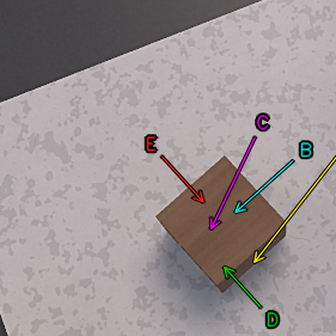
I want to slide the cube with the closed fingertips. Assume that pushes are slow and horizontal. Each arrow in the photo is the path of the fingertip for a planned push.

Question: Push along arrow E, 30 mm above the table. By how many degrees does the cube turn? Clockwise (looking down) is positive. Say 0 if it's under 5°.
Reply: 0
